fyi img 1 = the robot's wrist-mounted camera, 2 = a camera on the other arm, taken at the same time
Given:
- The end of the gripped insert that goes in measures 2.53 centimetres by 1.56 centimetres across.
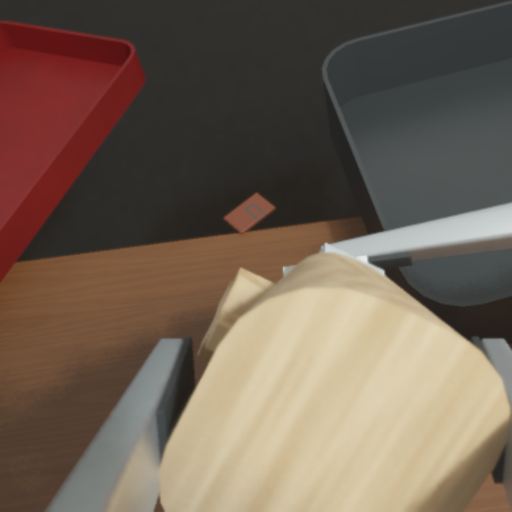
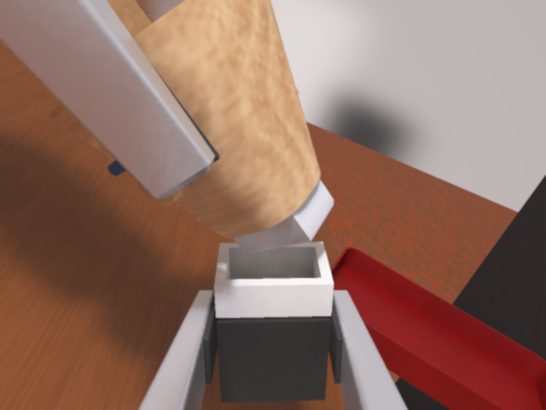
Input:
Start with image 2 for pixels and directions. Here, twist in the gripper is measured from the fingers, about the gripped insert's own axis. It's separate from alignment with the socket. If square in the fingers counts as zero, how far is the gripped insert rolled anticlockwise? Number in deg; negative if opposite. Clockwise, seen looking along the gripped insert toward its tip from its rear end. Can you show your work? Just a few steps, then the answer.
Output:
Across its tip, its midline runs from [277, 248] to [301, 213]
Square in the fingers, that would run from [287, 244] to [291, 217]
So it's rolled about 27° clockwise
Answer: -27
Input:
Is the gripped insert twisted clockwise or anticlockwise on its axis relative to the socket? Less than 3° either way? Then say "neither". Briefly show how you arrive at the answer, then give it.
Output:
Across its tip, its midline runs from [277, 248] to [301, 213]
Matched to the socket, that would run from [291, 242] to [288, 218]
So it's rolled about 35° clockwise
Answer: clockwise
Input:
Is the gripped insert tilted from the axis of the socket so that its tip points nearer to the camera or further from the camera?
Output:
nearer
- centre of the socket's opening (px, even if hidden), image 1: [332, 322]
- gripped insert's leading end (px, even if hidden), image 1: [330, 297]
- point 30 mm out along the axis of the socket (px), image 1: [329, 306]
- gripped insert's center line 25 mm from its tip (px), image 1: [330, 350]
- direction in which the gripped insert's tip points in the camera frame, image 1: [0.02, -0.31, 0.95]
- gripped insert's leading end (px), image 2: [289, 229]
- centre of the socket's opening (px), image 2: [272, 262]
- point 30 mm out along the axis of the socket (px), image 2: [273, 164]
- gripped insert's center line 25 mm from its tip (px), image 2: [237, 158]
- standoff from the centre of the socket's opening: 10.7 mm
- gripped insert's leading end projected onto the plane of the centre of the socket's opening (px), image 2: [289, 262]
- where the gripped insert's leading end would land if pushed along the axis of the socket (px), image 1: [331, 303]
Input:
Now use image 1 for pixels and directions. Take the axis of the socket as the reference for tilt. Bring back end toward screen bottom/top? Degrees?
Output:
Toward screen top, 34°
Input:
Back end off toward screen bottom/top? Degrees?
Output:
Toward screen bottom, 34°
